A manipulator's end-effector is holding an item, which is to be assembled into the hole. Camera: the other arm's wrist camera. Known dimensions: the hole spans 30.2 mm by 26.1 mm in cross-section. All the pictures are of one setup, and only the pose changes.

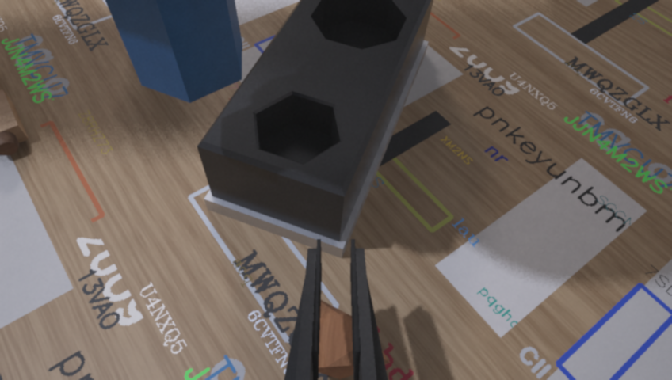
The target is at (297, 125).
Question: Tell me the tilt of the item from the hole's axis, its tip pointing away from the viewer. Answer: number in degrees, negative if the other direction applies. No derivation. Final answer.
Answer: -1
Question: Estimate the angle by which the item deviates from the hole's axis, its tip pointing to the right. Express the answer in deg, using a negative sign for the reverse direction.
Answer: 2
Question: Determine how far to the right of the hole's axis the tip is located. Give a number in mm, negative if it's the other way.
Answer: -27.1
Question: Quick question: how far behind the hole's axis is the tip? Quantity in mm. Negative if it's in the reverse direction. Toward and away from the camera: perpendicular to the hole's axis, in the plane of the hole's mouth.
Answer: -1.2
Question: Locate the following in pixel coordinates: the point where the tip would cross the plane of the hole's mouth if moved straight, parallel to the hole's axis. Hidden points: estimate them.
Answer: (213, 138)

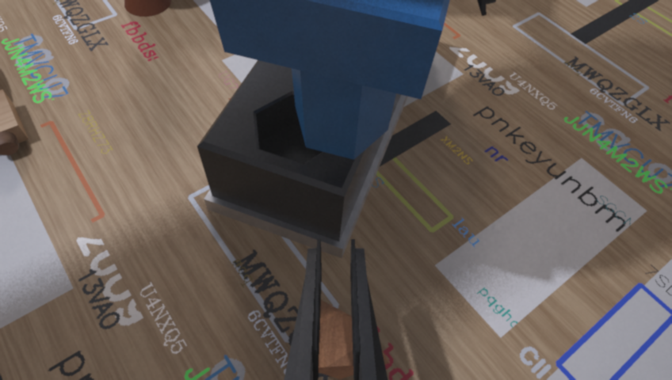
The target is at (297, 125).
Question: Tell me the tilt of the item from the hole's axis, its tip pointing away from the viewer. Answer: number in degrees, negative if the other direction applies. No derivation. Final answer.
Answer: 9
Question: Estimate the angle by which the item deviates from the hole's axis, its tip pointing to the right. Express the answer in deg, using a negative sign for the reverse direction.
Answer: 2
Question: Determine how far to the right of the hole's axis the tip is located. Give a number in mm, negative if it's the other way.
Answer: 13.8
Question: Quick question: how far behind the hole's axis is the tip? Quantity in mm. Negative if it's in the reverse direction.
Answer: -5.7
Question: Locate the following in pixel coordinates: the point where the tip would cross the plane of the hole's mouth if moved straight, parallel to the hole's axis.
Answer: (339, 140)

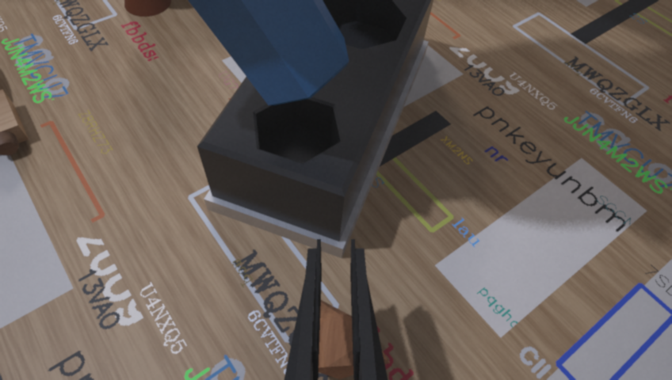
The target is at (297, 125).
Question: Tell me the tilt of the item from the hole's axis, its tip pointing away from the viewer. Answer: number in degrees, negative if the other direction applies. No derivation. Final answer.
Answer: -15
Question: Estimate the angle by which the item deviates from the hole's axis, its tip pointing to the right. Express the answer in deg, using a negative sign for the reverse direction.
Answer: 31
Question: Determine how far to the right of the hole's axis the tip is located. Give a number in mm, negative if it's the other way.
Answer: 3.7
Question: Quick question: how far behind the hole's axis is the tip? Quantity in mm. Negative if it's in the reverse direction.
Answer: -2.9
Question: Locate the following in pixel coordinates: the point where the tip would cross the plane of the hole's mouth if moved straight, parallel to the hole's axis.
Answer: (308, 132)

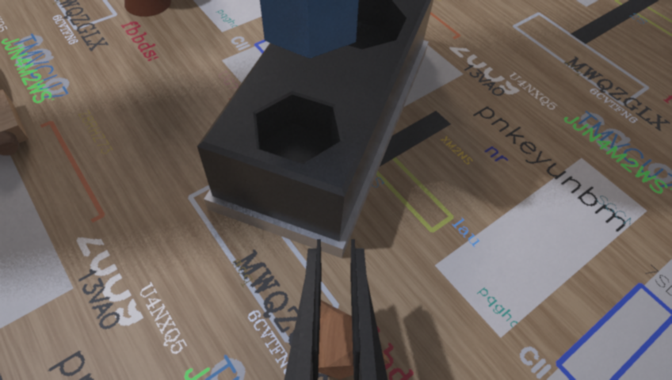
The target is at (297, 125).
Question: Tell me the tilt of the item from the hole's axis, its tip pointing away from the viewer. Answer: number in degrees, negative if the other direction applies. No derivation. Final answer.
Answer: -3
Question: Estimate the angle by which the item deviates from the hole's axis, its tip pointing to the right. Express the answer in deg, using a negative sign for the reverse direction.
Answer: 1
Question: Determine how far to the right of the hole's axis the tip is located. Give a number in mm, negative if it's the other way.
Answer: 4.4
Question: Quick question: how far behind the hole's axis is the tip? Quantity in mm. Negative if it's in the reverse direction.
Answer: 10.2
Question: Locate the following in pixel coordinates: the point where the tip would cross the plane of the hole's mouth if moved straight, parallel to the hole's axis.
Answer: (310, 102)
